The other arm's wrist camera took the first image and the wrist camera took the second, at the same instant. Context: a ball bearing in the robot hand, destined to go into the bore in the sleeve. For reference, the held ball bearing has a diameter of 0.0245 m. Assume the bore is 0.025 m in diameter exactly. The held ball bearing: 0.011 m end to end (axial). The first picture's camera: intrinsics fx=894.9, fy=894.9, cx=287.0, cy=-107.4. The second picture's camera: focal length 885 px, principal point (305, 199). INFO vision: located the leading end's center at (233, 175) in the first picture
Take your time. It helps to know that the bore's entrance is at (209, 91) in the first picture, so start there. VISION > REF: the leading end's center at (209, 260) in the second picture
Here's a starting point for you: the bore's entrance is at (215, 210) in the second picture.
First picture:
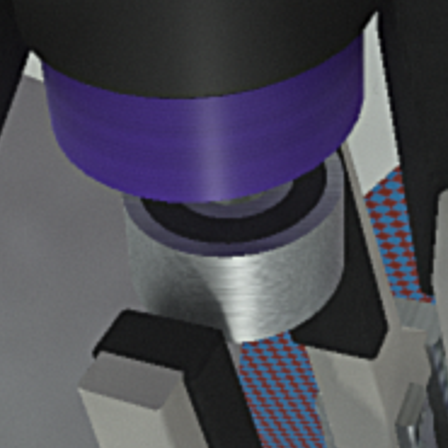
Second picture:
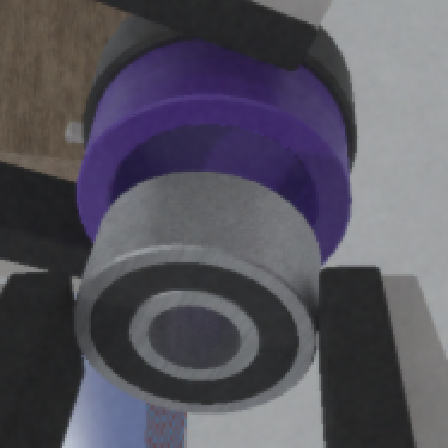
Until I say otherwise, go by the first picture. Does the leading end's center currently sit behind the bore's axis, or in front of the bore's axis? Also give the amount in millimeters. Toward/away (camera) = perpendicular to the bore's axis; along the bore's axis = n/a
In front, 1.1 mm

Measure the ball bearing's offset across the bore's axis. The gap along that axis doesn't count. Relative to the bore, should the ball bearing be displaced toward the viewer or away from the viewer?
Away from the viewer

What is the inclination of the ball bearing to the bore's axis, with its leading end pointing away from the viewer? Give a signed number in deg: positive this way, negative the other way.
4

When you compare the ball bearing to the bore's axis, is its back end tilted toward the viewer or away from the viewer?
Toward

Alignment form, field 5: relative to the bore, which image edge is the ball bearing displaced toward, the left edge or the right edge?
Right edge

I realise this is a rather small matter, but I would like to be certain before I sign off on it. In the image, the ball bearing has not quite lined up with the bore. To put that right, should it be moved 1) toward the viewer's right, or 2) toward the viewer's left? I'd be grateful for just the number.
2
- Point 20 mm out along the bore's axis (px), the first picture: (220, 231)
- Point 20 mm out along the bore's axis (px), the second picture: (203, 336)
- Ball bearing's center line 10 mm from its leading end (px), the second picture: (196, 327)
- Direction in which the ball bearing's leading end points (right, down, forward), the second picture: [0.04, -0.63, 0.78]
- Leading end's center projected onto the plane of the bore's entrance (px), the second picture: (215, 196)
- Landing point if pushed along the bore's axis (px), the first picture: (228, 96)

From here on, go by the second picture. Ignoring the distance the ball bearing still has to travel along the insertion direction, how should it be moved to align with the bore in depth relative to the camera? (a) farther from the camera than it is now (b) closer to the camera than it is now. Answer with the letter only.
a

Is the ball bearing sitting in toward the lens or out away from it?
in
